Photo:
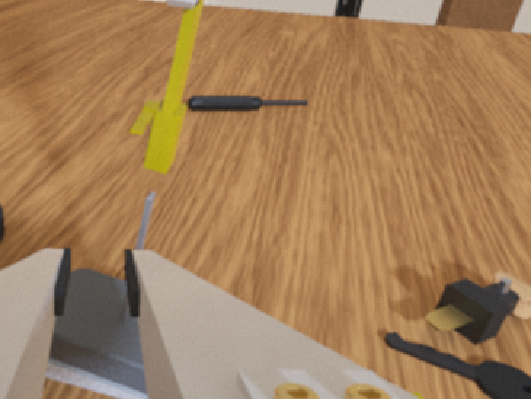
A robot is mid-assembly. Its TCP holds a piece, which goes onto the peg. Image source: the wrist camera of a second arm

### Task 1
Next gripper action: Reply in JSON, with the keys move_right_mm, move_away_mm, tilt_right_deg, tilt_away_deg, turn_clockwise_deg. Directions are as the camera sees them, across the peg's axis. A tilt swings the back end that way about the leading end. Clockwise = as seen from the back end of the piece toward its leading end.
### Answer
{"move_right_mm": -0.2, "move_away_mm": 0.1, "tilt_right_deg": 0, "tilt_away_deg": 0, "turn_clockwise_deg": 0}
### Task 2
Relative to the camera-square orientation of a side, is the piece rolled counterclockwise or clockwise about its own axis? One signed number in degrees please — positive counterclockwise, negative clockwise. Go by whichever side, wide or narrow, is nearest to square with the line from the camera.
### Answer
-9
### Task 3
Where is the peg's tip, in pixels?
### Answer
[151, 194]
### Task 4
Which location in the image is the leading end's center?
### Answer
[158, 164]
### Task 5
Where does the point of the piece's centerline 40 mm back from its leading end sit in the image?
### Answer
[188, 31]
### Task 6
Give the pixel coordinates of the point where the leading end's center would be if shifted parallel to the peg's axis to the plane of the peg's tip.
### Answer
[151, 195]
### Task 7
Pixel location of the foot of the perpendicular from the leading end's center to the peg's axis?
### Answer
[158, 164]
